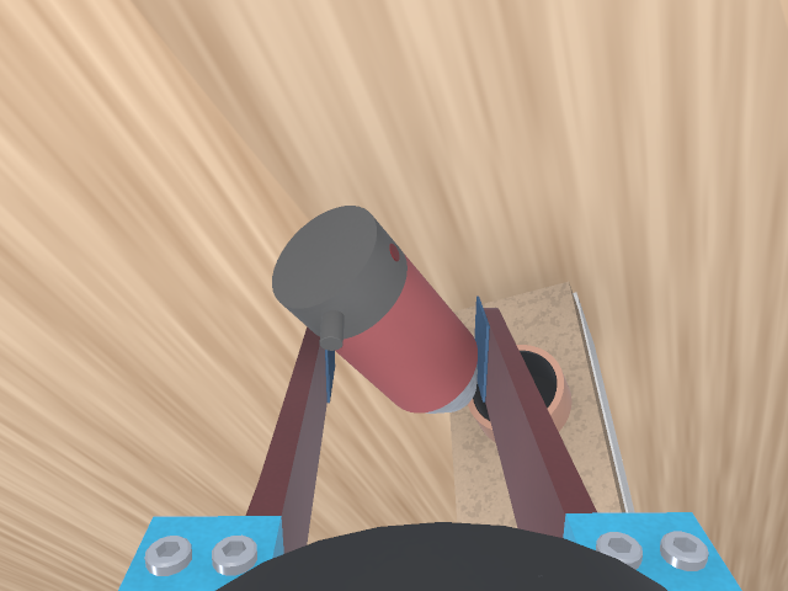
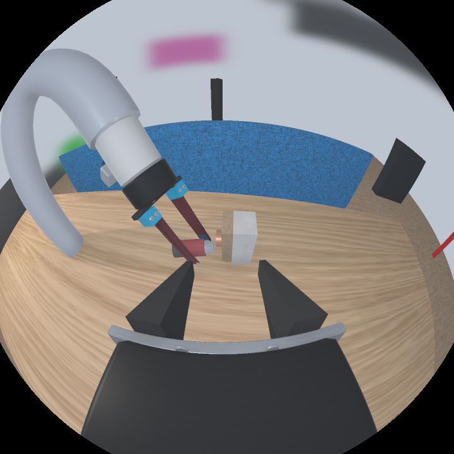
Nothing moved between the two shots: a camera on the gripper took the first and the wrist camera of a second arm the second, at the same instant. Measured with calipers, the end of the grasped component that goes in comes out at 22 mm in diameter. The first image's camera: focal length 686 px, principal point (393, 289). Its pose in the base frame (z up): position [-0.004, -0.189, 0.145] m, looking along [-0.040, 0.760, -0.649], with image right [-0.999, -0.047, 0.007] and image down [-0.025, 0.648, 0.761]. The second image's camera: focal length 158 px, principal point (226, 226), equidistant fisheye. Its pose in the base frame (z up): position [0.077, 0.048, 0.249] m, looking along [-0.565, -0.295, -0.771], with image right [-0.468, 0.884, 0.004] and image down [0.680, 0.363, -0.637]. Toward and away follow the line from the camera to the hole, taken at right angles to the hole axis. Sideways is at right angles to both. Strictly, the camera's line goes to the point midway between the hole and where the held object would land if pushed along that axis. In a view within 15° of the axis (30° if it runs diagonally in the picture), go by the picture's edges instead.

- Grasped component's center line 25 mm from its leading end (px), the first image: (408, 343)
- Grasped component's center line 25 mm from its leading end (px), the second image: (197, 247)
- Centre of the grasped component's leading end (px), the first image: (454, 389)
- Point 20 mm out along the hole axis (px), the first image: (492, 346)
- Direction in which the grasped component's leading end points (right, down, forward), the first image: [0.51, 0.56, 0.66]
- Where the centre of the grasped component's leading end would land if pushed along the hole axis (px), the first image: (457, 395)
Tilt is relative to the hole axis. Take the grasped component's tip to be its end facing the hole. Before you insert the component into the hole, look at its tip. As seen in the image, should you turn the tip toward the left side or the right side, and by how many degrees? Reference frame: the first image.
The left side, 7 degrees
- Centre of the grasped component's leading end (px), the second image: (213, 246)
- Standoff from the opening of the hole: 3.2 mm
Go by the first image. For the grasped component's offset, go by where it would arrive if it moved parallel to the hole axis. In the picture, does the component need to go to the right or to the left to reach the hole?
It needs to go to the right.
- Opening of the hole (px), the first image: (513, 386)
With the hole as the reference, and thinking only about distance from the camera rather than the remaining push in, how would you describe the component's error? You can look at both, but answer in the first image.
Further from the camera than the target
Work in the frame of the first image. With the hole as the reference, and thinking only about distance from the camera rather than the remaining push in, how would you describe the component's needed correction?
Closer to the camera
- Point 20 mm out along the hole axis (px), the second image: (204, 237)
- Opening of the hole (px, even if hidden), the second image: (216, 237)
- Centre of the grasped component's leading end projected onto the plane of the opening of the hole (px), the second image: (215, 246)
